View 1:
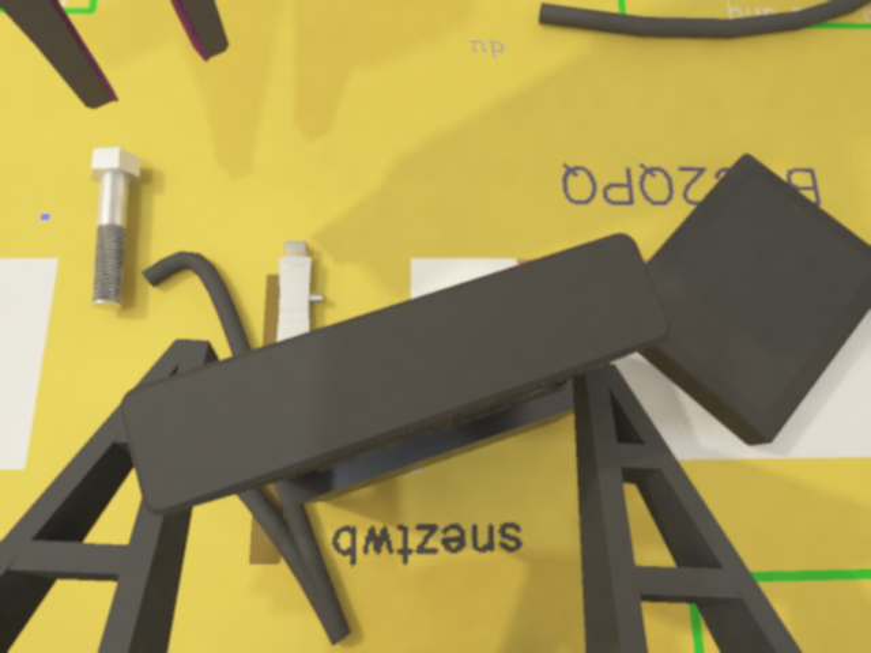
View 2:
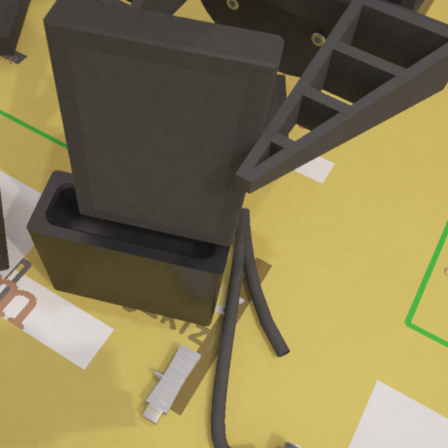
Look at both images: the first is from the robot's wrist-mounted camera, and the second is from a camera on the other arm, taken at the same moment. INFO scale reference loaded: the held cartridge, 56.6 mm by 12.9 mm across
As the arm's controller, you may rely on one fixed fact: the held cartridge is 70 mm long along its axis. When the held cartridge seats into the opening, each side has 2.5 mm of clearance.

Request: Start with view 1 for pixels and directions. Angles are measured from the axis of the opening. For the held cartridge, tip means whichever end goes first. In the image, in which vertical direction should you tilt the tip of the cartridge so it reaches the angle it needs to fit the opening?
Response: Down

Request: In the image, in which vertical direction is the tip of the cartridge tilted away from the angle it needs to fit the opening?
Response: Up

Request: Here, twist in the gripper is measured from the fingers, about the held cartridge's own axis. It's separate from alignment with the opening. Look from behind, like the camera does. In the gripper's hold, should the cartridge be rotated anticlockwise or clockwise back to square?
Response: It should be rotated clockwise by 22 degrees.

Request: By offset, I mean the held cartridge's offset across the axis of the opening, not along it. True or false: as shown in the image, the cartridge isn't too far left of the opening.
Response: False

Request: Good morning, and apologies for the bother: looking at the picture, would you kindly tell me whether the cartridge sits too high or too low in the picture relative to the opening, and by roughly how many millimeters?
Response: Too low, by 5.2 mm
